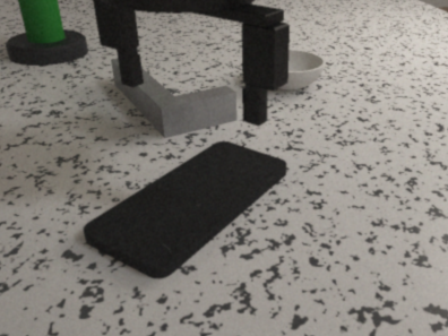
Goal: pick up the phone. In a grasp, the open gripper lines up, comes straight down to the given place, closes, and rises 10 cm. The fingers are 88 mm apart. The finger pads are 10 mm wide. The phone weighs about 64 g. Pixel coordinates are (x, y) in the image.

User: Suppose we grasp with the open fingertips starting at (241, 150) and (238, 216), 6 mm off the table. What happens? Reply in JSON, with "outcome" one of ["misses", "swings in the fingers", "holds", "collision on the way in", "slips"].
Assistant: {"outcome": "collision on the way in"}
